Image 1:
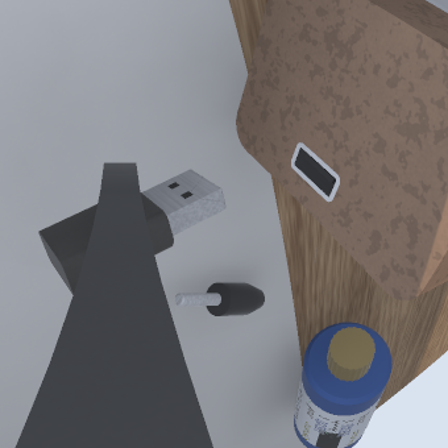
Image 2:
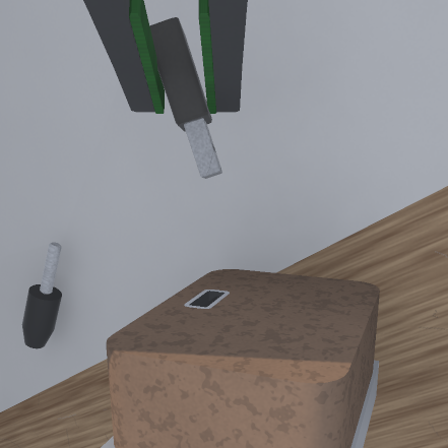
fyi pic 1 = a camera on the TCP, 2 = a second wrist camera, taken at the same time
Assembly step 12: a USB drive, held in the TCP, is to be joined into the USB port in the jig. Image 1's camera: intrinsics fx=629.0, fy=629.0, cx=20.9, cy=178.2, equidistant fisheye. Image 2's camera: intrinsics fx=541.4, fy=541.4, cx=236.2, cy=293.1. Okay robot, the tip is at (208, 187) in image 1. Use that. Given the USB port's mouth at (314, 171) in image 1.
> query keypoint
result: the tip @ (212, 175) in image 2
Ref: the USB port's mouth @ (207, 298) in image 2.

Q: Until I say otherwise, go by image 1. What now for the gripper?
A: Tilt the USB drive's rear end 13° toward the top of the picture and 14° nearer to the camera, pivoting on its tip. Roll it 20° clockwise, as seen from its rear end. Shift the USB drive 1.4 mm toward the bottom of the picture and 0.8 mm further from the camera. Then guide it straight in.

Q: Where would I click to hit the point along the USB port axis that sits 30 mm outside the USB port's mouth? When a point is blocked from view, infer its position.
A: (207, 195)

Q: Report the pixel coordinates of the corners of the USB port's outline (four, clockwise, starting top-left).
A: (300, 146), (336, 179), (329, 197), (293, 164)

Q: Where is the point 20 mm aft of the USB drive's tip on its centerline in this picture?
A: (115, 233)

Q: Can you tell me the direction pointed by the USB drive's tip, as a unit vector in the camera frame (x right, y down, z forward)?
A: [0.91, -0.41, 0.10]

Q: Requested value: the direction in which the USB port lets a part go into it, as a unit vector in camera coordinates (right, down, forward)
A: [0.93, -0.16, 0.33]

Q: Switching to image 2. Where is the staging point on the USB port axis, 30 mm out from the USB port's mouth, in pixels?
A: (205, 174)

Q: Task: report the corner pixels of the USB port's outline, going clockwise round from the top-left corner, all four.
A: (188, 305), (208, 290), (225, 292), (206, 307)

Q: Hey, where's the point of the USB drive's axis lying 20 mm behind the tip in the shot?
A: (184, 88)

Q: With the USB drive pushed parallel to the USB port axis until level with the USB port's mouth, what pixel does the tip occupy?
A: (214, 298)

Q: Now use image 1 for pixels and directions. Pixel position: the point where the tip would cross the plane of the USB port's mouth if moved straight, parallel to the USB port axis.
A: (315, 164)

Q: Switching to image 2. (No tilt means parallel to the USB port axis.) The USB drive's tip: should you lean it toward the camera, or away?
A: away

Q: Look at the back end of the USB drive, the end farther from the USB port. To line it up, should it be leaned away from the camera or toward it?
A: Toward it
